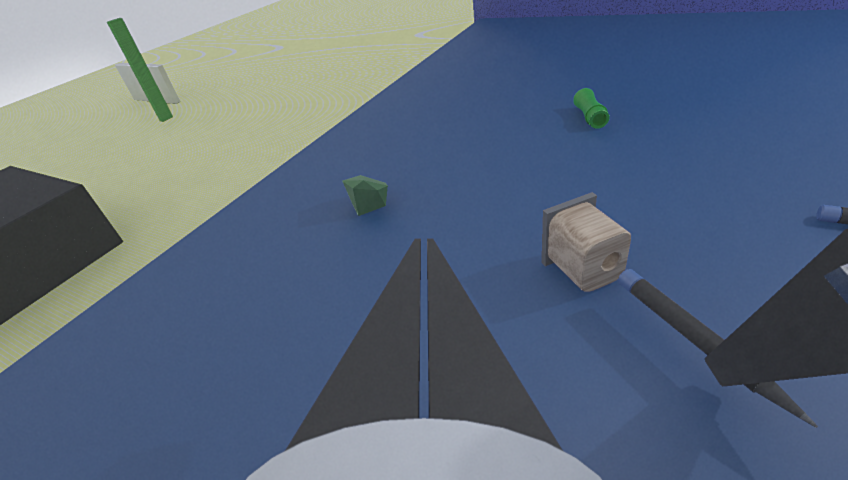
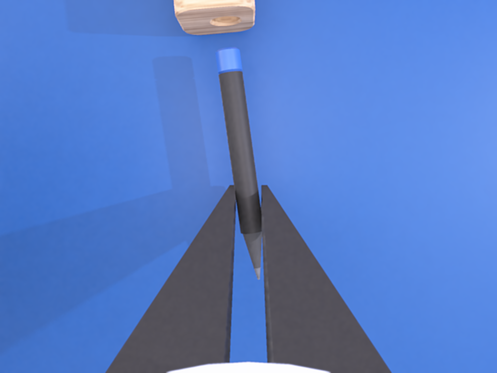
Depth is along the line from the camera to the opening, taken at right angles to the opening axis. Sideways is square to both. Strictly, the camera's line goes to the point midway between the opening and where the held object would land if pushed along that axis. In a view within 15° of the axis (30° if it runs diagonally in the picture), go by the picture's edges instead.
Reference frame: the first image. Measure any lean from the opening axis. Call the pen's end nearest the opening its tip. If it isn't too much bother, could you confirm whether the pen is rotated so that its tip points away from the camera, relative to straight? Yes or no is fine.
No

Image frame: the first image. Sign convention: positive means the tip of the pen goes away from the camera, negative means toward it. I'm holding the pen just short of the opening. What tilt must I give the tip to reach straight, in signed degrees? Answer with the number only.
2

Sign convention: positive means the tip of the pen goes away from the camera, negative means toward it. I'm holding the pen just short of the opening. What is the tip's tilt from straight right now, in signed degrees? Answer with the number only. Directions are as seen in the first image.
-2

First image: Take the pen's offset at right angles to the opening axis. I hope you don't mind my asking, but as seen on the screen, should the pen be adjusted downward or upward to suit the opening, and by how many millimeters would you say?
Upward, 1.5 mm

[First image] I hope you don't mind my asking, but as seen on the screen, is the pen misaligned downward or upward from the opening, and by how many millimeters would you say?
Downward, 1.5 mm

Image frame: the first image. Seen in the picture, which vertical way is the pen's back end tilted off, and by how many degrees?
Up, 2°
